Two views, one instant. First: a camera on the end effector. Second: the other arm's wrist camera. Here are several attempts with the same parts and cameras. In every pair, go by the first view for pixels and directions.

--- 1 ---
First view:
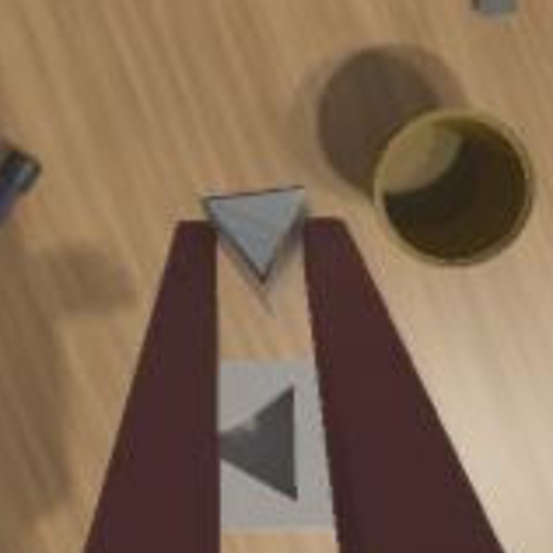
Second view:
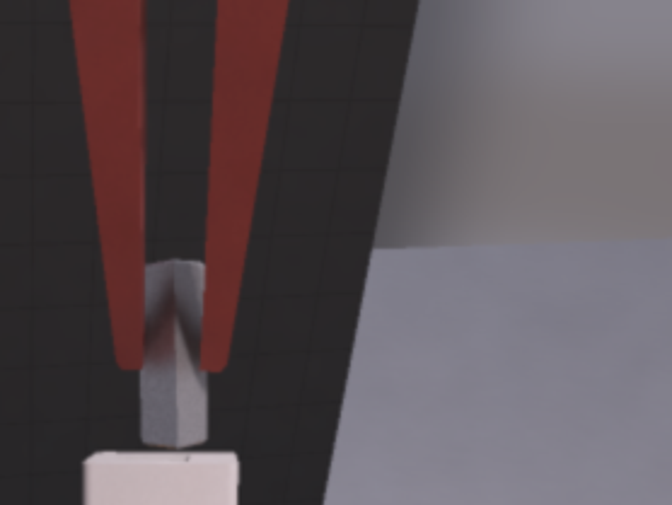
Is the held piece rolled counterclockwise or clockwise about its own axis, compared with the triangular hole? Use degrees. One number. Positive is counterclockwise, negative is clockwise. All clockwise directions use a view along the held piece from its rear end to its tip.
-25
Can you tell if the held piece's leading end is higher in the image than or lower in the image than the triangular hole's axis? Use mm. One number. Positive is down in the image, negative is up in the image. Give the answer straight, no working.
-20
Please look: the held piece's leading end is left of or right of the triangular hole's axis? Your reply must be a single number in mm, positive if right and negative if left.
1
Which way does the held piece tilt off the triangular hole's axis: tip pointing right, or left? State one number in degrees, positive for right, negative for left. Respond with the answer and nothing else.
2
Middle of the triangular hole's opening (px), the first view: (261, 443)
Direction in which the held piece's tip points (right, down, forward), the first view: [0.15, 0.15, 0.98]

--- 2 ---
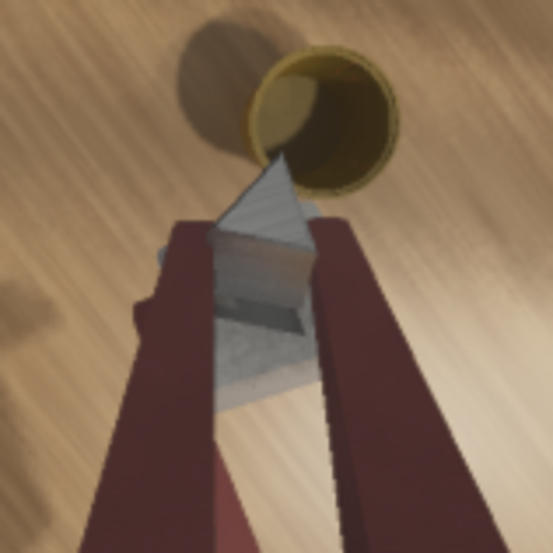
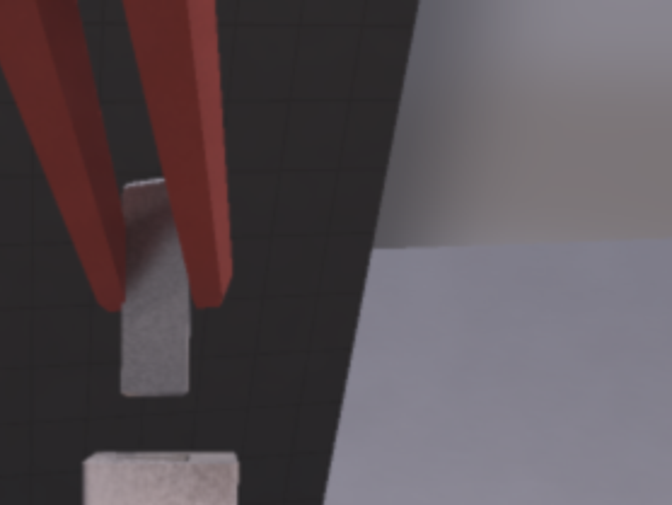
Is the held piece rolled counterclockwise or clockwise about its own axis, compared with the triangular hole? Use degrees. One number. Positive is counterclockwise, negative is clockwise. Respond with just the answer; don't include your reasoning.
0
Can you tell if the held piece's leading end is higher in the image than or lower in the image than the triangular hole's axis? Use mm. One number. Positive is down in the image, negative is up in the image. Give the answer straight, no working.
0
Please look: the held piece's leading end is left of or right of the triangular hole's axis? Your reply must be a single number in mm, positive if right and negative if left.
0
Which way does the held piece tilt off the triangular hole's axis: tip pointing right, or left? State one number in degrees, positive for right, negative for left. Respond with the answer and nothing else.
0
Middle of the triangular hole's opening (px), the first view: (258, 294)
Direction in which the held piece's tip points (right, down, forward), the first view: [0.08, 0.22, 0.97]

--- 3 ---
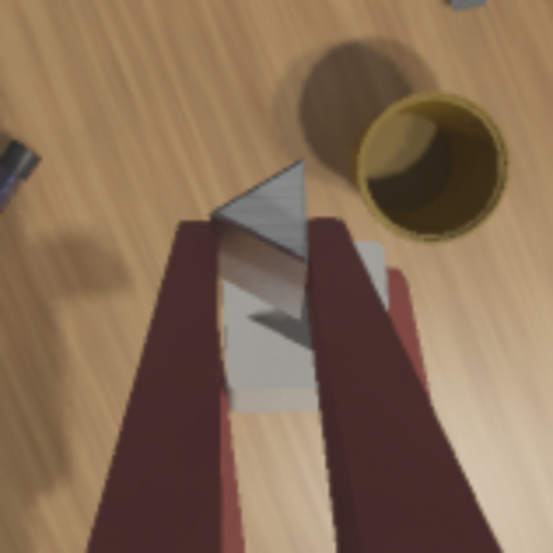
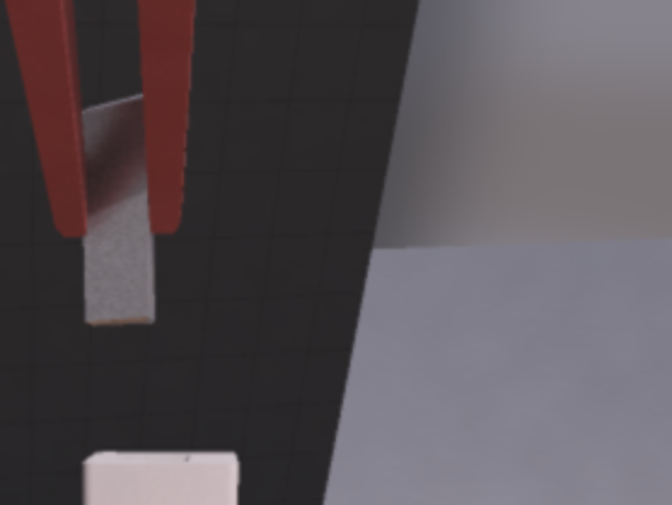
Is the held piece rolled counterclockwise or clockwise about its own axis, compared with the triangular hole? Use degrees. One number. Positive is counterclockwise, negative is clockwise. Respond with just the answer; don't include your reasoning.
-1
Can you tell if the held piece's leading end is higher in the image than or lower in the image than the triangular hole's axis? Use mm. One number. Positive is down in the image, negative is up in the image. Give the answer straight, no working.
-1
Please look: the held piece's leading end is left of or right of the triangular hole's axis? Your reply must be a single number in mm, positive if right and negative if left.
-5
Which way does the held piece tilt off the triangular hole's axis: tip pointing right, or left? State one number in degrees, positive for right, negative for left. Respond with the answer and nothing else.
1
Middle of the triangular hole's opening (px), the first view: (306, 315)
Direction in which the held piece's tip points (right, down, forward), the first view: [0.11, 0.23, 0.97]

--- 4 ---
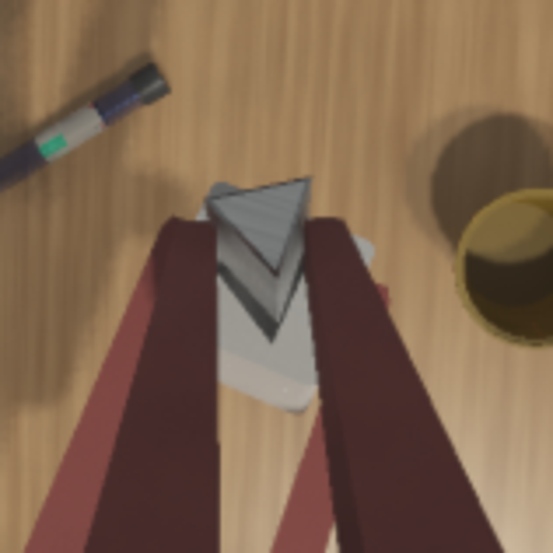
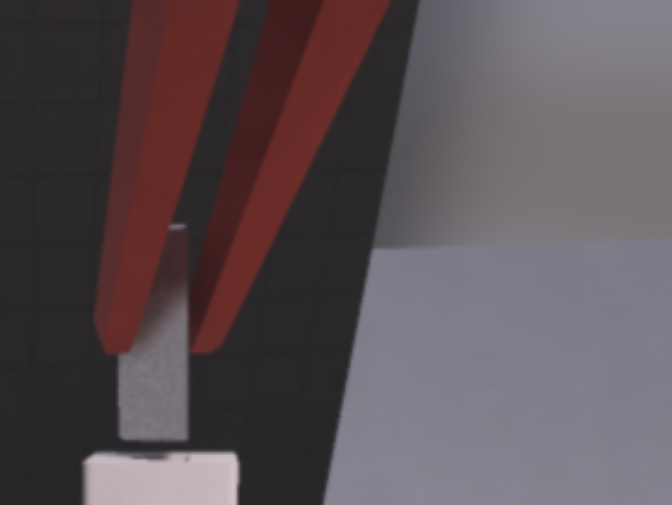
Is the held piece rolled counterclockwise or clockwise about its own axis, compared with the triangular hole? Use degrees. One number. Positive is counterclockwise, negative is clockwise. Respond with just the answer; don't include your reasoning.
5
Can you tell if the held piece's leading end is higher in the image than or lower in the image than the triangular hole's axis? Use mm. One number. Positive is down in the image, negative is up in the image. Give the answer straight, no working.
-1
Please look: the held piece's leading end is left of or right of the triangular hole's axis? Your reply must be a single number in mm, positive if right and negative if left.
0
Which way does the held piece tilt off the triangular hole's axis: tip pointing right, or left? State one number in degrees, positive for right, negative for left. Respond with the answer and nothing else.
3
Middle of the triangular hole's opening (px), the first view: (264, 281)
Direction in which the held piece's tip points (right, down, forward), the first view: [0.12, 0.19, 0.97]

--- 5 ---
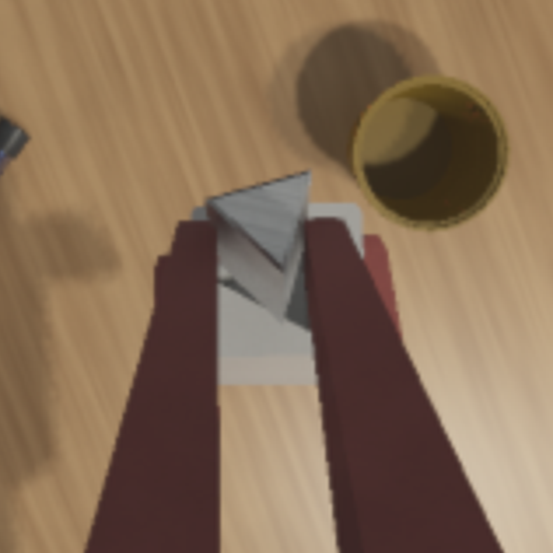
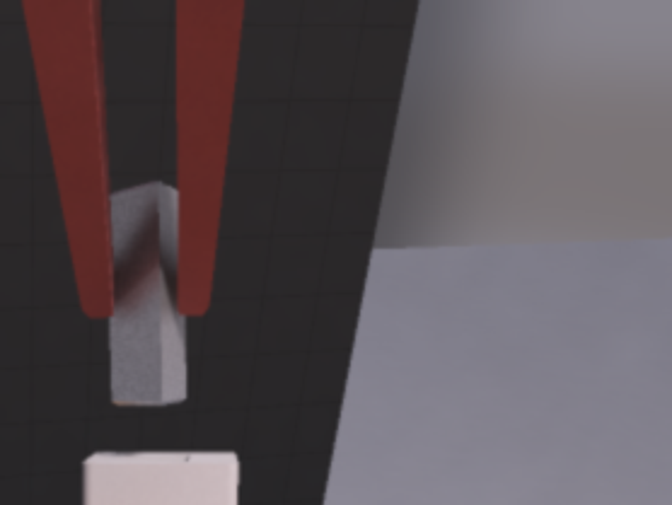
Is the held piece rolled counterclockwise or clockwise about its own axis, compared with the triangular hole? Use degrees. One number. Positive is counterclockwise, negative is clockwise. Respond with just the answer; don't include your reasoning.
-16
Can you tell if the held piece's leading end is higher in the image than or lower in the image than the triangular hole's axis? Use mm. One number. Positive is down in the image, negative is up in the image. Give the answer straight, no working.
1
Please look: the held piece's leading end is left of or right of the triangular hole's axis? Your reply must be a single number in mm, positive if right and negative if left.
-1
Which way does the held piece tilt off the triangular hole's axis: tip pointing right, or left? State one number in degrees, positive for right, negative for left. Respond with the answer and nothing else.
2
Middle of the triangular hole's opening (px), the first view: (277, 279)
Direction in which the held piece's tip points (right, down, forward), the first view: [0.12, 0.21, 0.97]

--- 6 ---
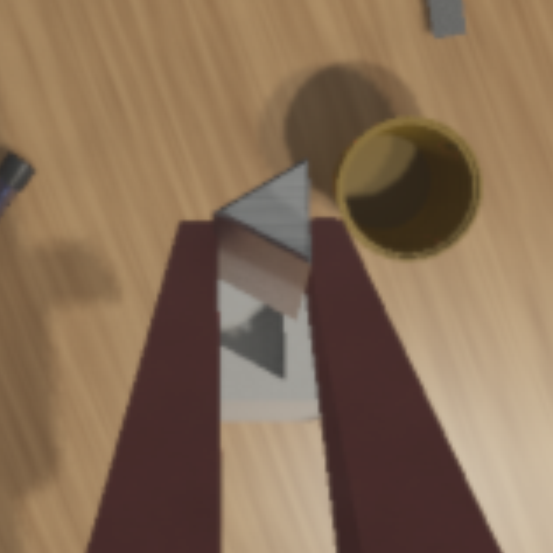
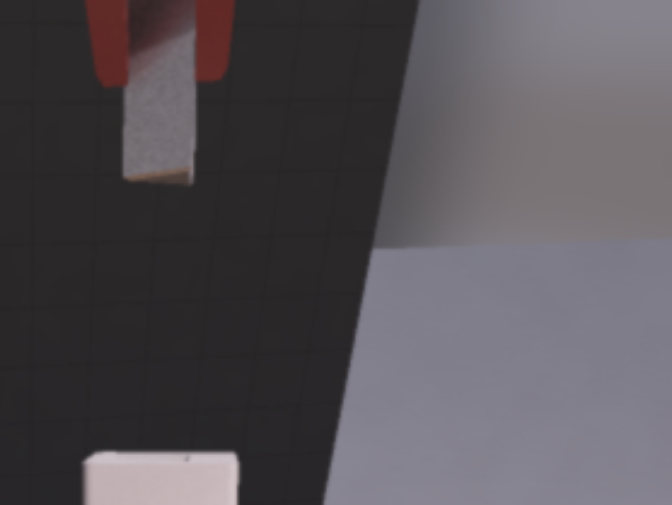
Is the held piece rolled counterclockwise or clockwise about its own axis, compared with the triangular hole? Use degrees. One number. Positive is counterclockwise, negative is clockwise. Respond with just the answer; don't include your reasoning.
0
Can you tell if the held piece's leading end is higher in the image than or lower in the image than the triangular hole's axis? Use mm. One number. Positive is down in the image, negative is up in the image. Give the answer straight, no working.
0
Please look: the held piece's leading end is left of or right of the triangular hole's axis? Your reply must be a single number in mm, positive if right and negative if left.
0
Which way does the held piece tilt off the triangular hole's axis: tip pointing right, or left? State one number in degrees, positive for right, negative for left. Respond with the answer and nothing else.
0
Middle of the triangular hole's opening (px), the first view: (257, 334)
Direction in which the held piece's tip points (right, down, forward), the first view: [0.08, 0.23, 0.97]
